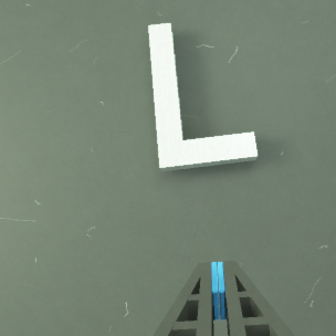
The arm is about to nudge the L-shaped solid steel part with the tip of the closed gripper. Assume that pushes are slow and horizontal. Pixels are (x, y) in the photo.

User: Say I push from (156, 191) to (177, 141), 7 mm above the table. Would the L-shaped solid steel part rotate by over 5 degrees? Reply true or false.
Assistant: false
